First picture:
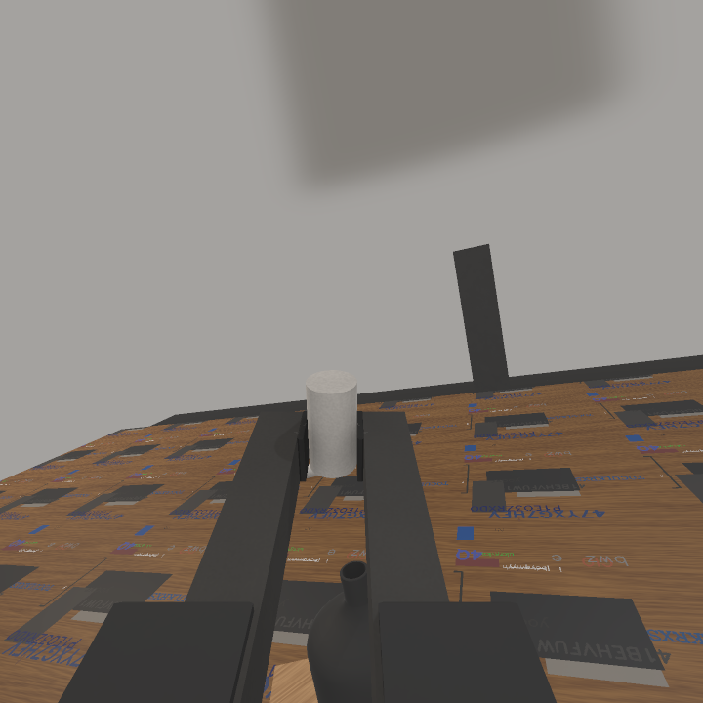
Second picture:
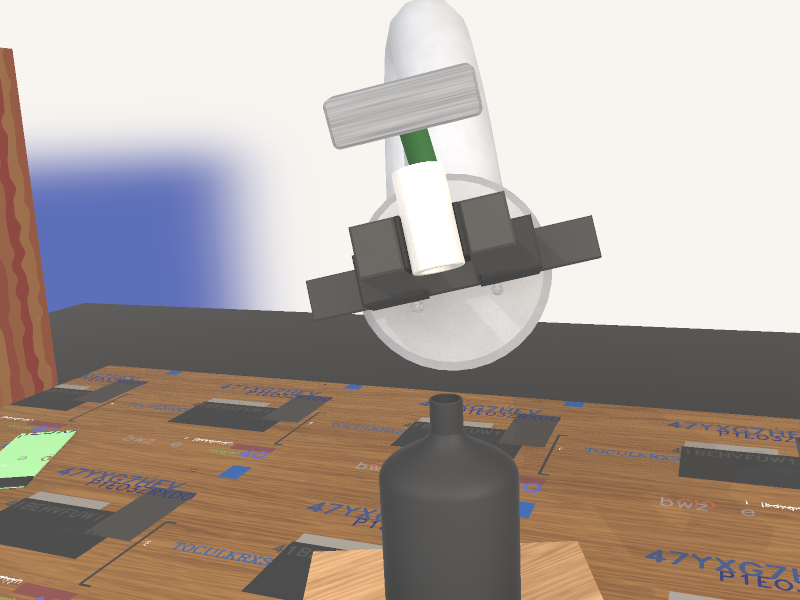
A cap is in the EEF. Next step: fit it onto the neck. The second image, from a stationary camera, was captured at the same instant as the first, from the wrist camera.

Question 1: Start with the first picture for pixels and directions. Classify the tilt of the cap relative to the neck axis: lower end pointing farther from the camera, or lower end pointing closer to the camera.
Farther
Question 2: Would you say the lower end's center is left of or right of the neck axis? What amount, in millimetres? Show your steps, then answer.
Lower end at [333, 462], neck at [353, 570]
Gap along the axis ≈ 39.6 mm
Pushed straight on, it lands at [355, 570]
Its miss has a component of 1.7 px right
Scale that way ≈ 2.91 px/mm
Offset = 1.7 / 2.91 = 0.6 mm
Answer: Right, 0.6 mm
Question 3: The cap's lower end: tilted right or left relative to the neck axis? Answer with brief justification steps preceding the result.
Lower end at [333, 462]
30 mm back along its center line: [331, 382]
If it were straight, that would be at [315, 375]
The difference has a component of 14.1 px right
At about 3.19 px/mm, that's 14.1 / 3.19 = 4.4 mm
Its tail end leans asin(4.4 / 30) = 8° that way, so its lower end points left
Answer: Left
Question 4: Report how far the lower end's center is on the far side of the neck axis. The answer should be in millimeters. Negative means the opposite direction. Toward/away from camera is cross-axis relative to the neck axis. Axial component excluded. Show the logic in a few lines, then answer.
The first picture: lower end at [333, 462], neck at [353, 570]
The second picture: lower end at [439, 269], neck at [445, 398]
Let g be the gap along the axis, d the offset away from the first picture's camera, and s the offset to the right in the first picture
s ≈ 0.6 mm
In the first picture it looks 32.1 mm out along the axis: 0.82 g + 0.58 d = 32.1
In the second picture it looks 37.6 mm out along the axis: 0.95 g - 0.32 d - 0.04 s = 37.6
Solving: g = 39.5 mm, d = -0.4 mm
Answer: -0.4
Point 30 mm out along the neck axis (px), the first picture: [337, 489]
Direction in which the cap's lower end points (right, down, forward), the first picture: [0.00, 0.92, 0.39]
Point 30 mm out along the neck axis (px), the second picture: [442, 301]
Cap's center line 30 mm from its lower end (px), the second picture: [417, 171]
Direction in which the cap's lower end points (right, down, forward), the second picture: [0.21, 0.97, -0.09]
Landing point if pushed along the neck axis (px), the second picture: [443, 398]
